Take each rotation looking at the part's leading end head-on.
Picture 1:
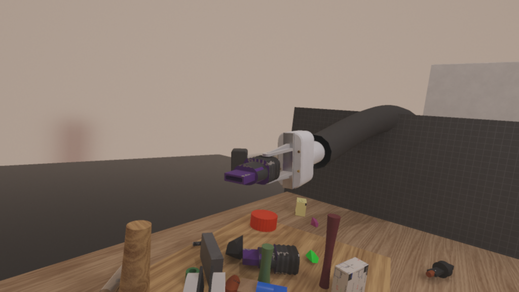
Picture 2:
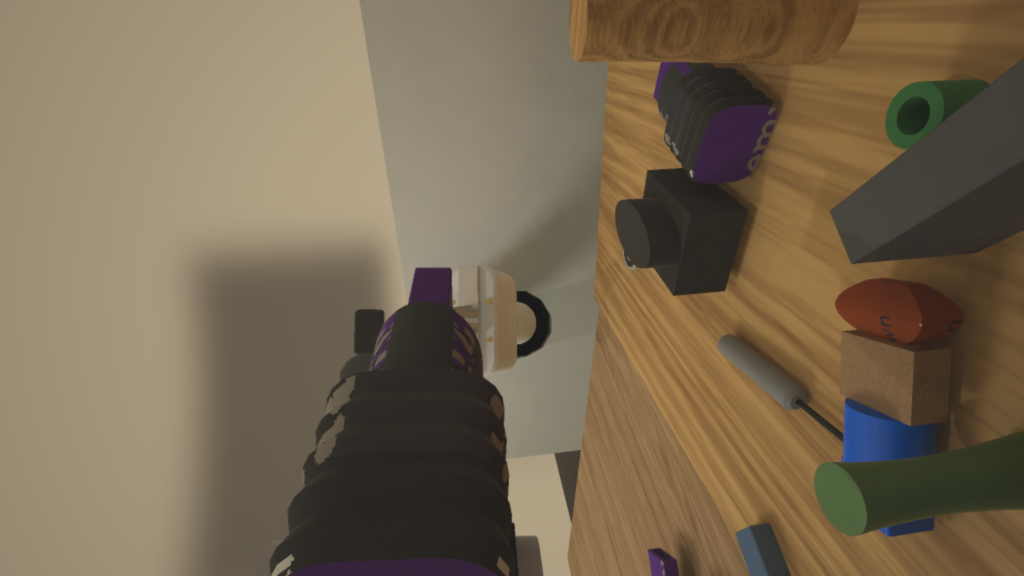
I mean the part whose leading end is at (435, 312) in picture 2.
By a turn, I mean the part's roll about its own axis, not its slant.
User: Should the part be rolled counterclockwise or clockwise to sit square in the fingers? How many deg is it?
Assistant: 2 degrees counterclockwise
